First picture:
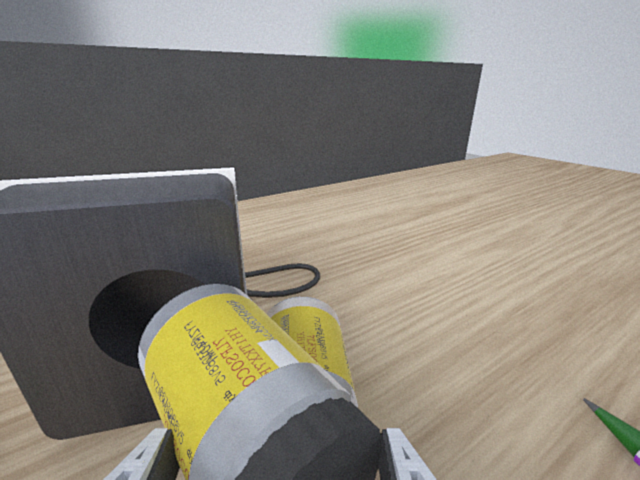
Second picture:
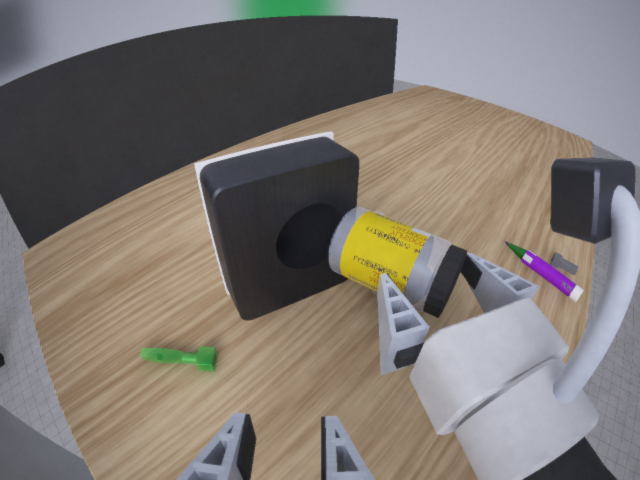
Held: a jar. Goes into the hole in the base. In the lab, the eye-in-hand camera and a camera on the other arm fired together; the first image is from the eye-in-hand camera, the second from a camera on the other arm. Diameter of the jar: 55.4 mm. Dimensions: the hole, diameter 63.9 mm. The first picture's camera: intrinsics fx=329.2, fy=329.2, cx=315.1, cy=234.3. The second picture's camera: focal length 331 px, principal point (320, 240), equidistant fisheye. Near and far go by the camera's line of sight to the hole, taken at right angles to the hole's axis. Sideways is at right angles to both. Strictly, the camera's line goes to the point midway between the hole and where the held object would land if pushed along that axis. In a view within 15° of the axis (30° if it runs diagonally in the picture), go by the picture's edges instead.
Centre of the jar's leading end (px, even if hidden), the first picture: (201, 335)
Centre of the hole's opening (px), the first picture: (159, 323)
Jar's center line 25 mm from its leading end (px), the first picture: (223, 366)
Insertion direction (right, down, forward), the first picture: [-0.24, -0.41, 0.88]
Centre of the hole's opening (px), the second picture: (311, 237)
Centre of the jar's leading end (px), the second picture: (346, 238)
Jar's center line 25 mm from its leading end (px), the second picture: (373, 250)
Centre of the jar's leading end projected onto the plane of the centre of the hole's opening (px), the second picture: (335, 227)
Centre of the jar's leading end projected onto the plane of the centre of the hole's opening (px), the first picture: (203, 312)
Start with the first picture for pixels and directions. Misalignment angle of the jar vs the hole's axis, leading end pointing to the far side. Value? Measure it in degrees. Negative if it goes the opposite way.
+8
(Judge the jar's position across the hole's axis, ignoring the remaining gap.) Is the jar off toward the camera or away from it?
toward
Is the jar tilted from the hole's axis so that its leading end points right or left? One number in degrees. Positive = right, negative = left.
-23
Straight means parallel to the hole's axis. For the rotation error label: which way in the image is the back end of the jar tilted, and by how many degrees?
Right, 23°
